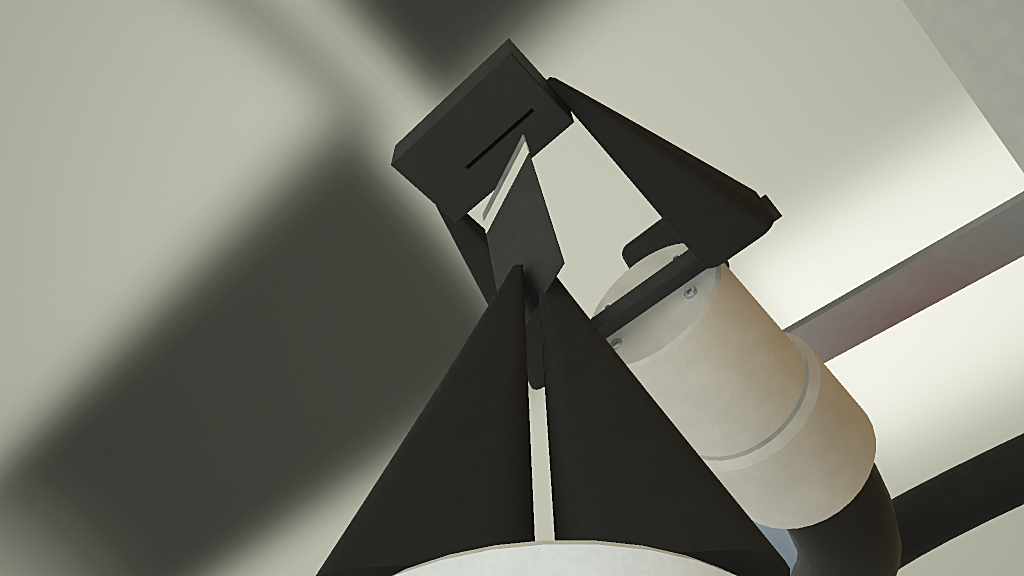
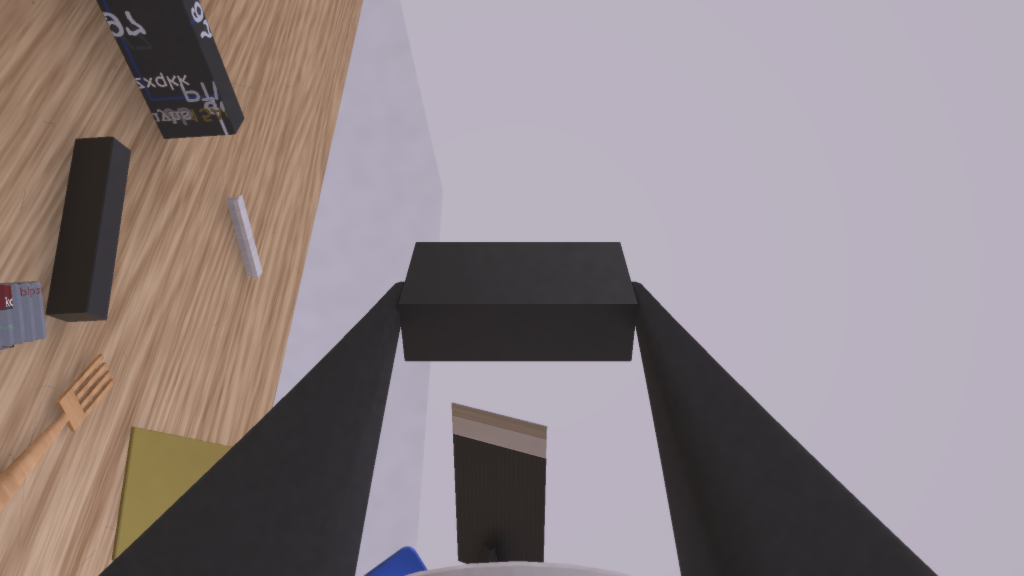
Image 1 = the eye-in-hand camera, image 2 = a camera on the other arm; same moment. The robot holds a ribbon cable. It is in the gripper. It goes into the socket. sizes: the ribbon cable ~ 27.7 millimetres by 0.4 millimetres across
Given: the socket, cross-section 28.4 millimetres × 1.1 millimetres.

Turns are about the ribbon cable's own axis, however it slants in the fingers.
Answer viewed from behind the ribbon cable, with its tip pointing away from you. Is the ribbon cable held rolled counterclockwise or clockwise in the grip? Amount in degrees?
29° clockwise

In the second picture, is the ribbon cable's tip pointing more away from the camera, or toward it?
Toward
